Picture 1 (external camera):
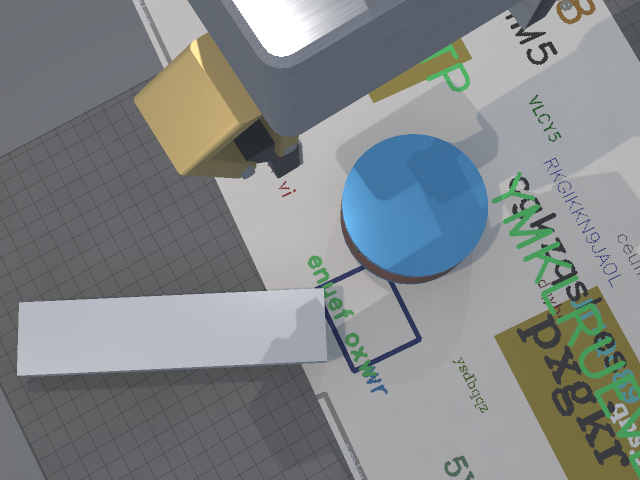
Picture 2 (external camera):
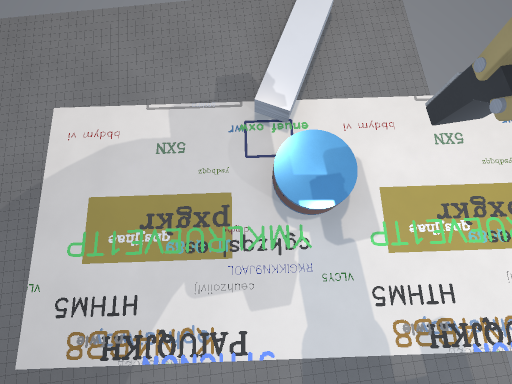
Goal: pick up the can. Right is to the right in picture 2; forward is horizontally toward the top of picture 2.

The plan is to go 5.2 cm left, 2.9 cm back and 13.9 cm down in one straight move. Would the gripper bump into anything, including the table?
No.
